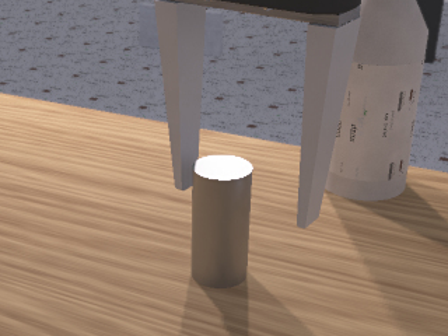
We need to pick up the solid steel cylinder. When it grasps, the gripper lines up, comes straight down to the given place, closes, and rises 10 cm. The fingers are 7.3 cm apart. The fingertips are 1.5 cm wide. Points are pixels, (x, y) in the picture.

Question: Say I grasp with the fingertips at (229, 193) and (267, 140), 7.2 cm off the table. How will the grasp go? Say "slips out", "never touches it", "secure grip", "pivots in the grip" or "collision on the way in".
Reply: never touches it
